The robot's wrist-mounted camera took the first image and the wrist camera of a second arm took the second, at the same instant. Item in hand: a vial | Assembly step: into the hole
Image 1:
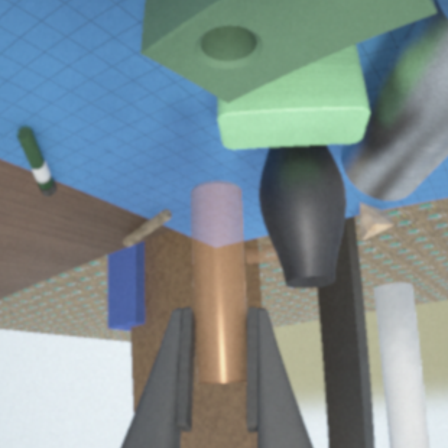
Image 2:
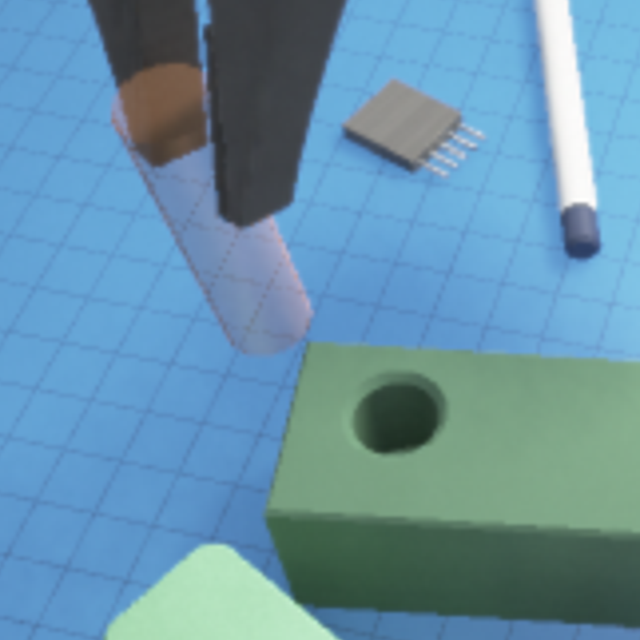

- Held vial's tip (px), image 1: [215, 188]
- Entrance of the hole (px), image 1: [228, 48]
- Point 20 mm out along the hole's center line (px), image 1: [231, 105]
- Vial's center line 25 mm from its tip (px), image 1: [219, 280]
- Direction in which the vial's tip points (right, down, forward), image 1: [-0.05, -1.00, 0.04]
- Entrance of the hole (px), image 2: [394, 413]
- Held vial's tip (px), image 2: [269, 323]
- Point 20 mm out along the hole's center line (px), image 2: [380, 346]
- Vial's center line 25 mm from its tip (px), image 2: [222, 225]
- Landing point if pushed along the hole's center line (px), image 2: [308, 450]
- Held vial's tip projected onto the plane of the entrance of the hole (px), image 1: [212, 81]

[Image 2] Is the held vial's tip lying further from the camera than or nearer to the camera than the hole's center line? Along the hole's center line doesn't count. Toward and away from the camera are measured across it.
Nearer

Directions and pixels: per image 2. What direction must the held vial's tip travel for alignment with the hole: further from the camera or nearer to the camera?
Further

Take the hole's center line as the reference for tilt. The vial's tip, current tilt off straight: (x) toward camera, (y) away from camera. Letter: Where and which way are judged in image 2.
y

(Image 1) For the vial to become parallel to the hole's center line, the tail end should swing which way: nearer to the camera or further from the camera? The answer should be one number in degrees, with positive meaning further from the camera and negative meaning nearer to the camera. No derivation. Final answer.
-5.5

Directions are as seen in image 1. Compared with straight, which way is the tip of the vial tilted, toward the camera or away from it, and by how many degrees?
Toward the camera, 5.5°
